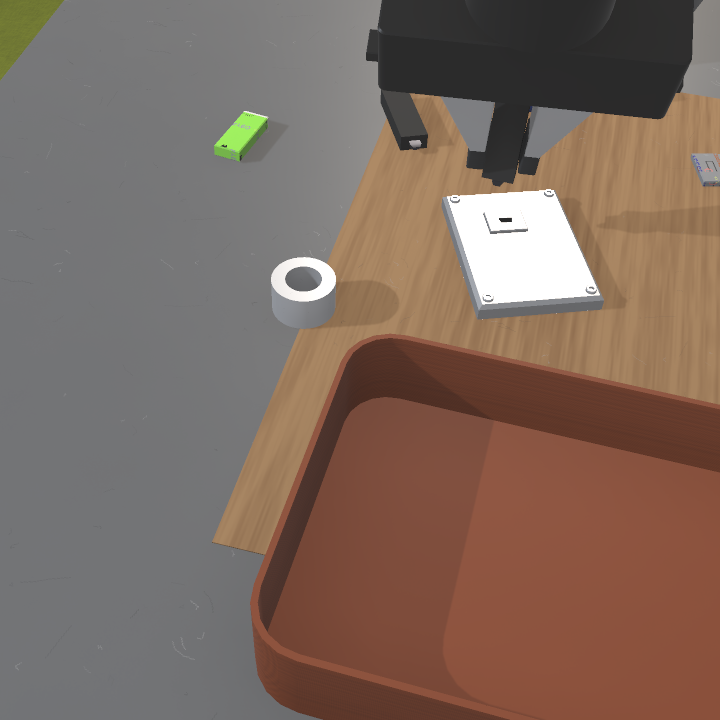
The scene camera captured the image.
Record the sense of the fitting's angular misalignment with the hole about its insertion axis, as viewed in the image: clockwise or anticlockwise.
clockwise
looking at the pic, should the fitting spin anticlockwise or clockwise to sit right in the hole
anticlockwise
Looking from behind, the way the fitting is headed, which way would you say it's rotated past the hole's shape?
Clockwise.
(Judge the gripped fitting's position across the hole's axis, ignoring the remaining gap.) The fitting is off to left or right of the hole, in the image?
Left
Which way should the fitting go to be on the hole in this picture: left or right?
right
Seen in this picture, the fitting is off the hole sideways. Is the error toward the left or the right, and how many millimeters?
Toward the left, 8 mm
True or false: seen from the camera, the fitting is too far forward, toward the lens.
True
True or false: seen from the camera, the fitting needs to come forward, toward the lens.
False
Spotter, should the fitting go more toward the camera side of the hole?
No
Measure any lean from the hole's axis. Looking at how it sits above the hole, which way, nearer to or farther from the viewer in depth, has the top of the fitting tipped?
Away from the viewer
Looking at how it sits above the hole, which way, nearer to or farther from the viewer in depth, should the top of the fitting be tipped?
Toward the viewer
